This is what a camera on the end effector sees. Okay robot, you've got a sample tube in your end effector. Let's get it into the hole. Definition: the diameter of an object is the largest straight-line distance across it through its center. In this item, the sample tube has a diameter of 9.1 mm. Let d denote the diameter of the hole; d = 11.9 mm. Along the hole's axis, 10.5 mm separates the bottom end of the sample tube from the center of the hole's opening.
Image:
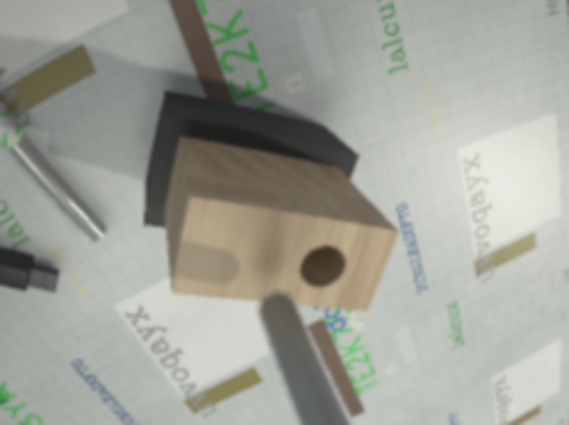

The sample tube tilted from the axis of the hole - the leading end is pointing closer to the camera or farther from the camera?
Closer

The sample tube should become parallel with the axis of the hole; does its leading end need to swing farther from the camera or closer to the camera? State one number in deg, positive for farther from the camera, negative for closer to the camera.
5

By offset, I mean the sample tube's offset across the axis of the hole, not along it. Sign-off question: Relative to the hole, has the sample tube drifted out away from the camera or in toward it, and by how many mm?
In toward the camera, 4.5 mm

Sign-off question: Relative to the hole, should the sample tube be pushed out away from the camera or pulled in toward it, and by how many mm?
Out away from the camera, 4.5 mm

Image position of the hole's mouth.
(323, 267)

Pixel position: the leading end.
(274, 303)

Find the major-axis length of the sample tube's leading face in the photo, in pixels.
37

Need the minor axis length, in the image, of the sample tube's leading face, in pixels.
27

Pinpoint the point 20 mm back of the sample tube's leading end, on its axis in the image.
(300, 367)

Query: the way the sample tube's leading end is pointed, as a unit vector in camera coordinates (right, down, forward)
[-0.41, -0.61, 0.68]

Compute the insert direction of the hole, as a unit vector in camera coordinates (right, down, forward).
[-0.40, -0.54, 0.74]

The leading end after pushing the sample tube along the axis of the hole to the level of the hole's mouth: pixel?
(264, 279)

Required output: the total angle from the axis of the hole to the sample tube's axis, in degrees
5
